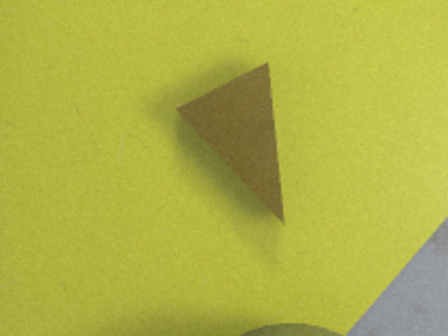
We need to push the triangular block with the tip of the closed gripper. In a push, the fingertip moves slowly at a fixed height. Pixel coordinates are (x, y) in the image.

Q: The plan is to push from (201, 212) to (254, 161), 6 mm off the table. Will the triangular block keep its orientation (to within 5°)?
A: No
